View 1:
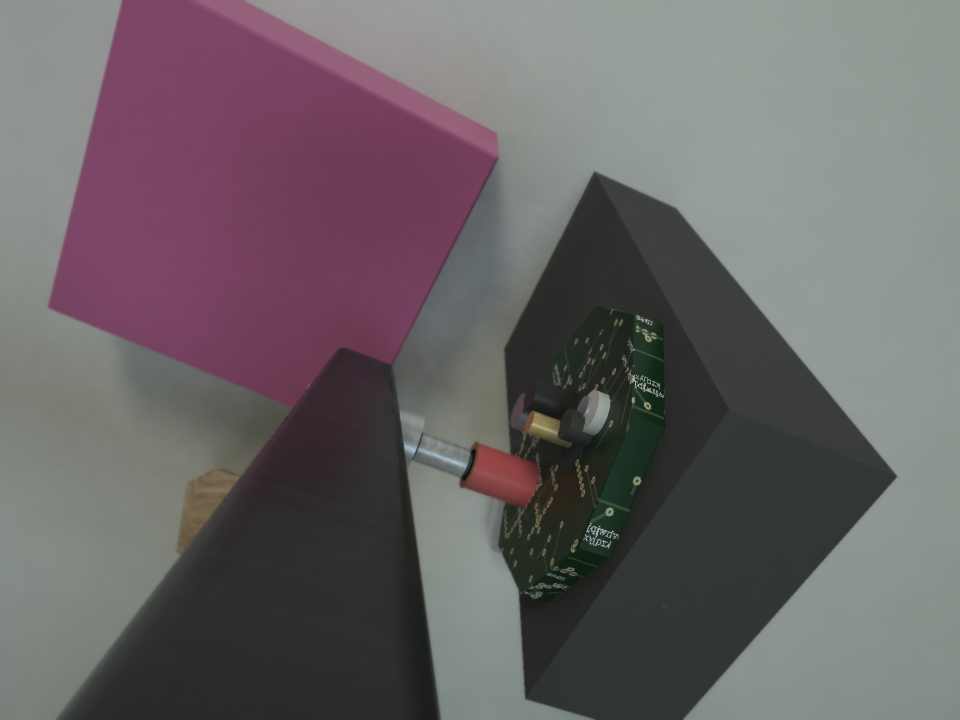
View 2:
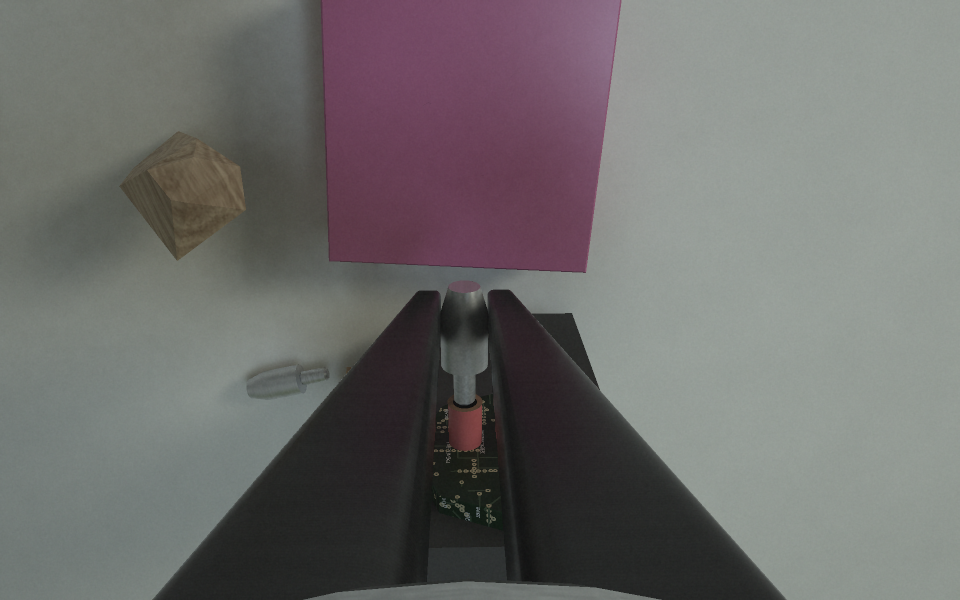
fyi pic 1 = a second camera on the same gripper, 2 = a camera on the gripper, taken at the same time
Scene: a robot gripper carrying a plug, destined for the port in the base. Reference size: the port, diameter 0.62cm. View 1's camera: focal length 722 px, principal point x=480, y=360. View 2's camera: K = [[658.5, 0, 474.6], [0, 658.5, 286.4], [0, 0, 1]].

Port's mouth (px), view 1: x=469, y=464
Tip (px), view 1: x=468, y=464
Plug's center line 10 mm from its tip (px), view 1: x=417, y=446
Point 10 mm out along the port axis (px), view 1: x=418, y=446
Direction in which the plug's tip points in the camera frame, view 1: [0.91, 0.36, 0.19]
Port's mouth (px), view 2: x=464, y=401
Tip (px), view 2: x=464, y=401
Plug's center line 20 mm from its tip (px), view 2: x=464, y=331
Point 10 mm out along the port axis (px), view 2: x=464, y=368
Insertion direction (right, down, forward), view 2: [0.00, 0.92, 0.39]
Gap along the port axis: 0.2 mm
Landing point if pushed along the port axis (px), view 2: x=464, y=401
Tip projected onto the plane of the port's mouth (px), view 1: x=469, y=465
